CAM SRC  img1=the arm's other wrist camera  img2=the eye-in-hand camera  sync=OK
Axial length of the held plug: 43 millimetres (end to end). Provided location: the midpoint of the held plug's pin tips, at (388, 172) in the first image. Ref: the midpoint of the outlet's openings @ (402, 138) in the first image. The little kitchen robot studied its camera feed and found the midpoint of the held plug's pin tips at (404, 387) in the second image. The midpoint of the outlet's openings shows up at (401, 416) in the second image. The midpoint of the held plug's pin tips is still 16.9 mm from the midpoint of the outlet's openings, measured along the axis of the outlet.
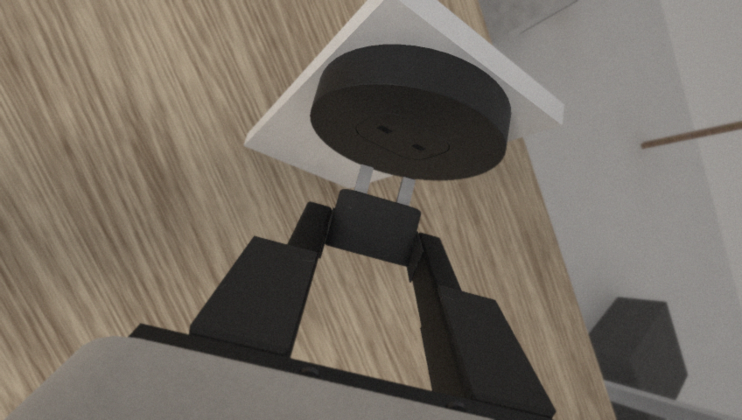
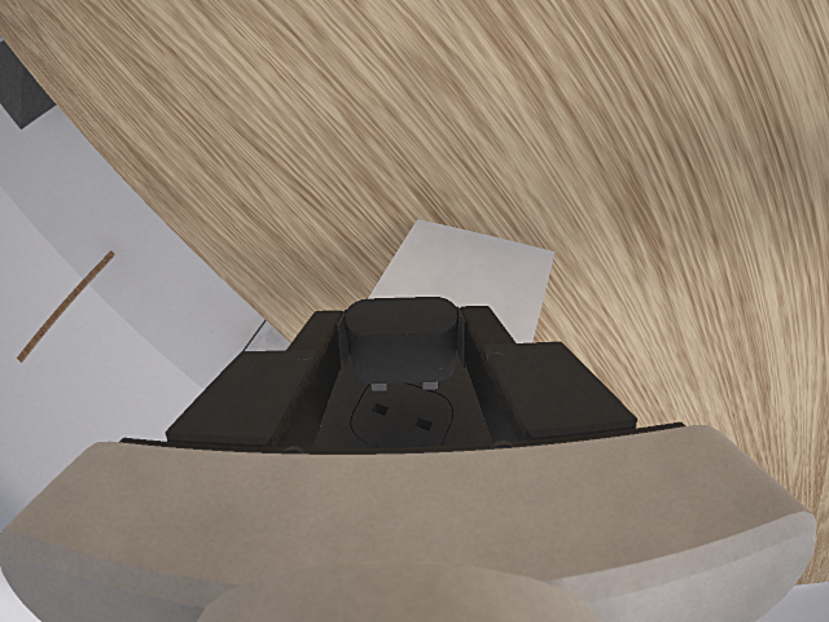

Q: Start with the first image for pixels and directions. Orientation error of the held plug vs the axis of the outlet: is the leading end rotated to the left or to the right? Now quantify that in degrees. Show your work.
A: Leading end at (388, 172)
30 mm back along its center line: (373, 229)
If it were straight, that would be at (375, 229)
The difference has a component of 2.3 px to the left
At about 2.04 px/mm, that's 2.3 / 2.04 = 1.1 mm
Its rear end leans asin(1.1 / 30) = 2° that way, so its leading end points to the right
Final answer: Right, 2°
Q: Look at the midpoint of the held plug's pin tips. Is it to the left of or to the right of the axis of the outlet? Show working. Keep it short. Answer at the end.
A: Leading end at (388, 172), outlet at (402, 138)
Gap along the axis ≈ 16.9 mm
Pushed straight in, it lands at (395, 142)
Its miss has a component of 6.2 px to the left
Scale that way ≈ 1.97 px/mm
Offset = 6.2 / 1.97 = 3.1 mm
Final answer: Left
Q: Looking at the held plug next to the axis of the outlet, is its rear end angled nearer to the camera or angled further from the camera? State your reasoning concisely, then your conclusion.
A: If it were straight, the held plug would be seen about 69° from end-on
It's seen about 76° from end-on
Its rear end leans 76 - 69 = 7° further from the camera, so its leading end points nearer to the camera
Final answer: Further
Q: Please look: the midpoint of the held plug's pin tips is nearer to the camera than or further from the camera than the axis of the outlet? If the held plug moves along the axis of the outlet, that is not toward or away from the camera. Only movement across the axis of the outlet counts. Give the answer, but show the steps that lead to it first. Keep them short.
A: The first image: leading end at (388, 172), outlet at (402, 138)
The second image: leading end at (404, 387), outlet at (401, 416)
Let g be the gap along the axis, d the offset away from the first image's camera, and s the offset to the right in the first image
s ≈ -3.2 mm
In the first image it looks 17.6 mm out along the axis: 0.9 g + 0.44 d = 17.6
In the second image it looks 12.7 mm out along the axis: 0.46 g + 0.89 d - 0.05 s = 12.7
Solving: g = 17.0 mm, d = 5.3 mm
Final answer: Further
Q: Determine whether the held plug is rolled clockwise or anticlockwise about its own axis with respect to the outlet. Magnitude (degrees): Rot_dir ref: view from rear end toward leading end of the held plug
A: Anticlockwise, 24°
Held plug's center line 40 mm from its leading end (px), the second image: (401, 321)
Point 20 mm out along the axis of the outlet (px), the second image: (399, 395)
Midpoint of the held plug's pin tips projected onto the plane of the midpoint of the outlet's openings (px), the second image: (406, 405)
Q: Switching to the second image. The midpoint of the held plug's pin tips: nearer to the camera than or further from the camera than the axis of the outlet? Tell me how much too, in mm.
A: Further, 5.6 mm
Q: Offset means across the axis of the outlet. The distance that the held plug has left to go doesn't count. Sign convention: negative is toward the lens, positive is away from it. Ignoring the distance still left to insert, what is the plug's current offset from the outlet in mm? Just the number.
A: 5.6
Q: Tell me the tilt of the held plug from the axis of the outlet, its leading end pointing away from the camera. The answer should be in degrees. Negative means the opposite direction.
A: -6
